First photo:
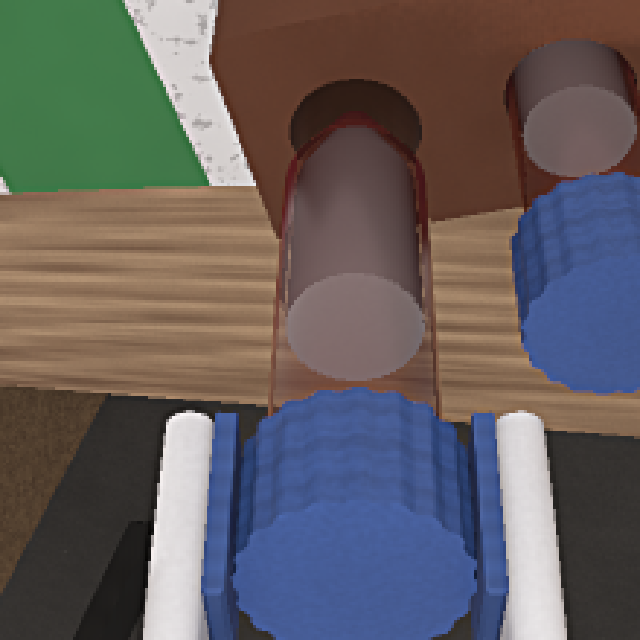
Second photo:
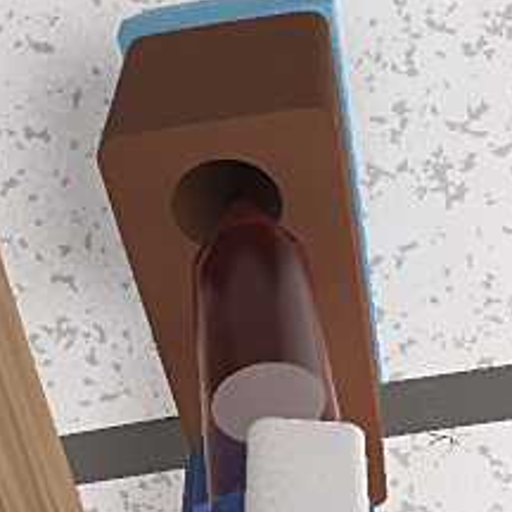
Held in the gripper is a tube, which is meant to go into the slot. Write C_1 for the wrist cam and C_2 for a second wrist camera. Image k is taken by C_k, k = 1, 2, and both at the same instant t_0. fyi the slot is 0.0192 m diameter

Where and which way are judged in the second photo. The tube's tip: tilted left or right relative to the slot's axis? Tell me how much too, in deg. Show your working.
Tip at [241, 211]
30 mm back along its center line: [257, 325]
If it were straight, that would be at [234, 325]
The difference has a component of 23.3 px right
At about 6.72 px/mm, that's 23.3 / 6.72 = 3.5 mm
Its rear end leans asin(3.5 / 30) = 7° that way, so its tip points left
Answer: Left, 7°

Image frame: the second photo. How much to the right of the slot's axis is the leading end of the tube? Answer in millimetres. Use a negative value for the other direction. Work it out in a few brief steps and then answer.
Tip at [241, 211], slot at [226, 206]
Gap along the axis ≈ 1.4 mm
Pushed straight in, it lands at [242, 207]
Its miss has a component of 15.5 px right
Scale that way ≈ 5.86 px/mm
Offset = 15.5 / 5.86 = 2.6 mm
Answer: 2.6
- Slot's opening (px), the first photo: [355, 132]
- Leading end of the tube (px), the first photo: [355, 124]
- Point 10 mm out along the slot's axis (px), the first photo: [355, 175]
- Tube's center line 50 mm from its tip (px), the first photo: [354, 347]
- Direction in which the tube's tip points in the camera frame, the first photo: [0.00, -0.71, 0.71]
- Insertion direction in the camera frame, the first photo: [0.00, -0.78, 0.62]
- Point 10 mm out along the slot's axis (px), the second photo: [223, 240]
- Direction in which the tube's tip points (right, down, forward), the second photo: [-0.11, -0.78, 0.61]
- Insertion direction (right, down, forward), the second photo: [0.00, -0.78, 0.62]
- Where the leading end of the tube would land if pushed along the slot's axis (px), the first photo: [355, 118]

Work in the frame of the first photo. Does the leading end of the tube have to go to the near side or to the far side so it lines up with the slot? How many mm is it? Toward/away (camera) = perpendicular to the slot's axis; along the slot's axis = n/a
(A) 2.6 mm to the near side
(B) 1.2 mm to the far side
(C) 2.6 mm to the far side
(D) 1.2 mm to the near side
C

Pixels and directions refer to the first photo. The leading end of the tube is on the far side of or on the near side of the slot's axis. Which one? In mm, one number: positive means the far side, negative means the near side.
-2.6

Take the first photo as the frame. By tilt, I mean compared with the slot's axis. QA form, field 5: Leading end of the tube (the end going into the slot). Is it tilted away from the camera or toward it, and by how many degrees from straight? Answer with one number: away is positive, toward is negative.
7°

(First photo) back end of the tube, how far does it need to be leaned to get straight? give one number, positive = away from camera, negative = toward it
+7°
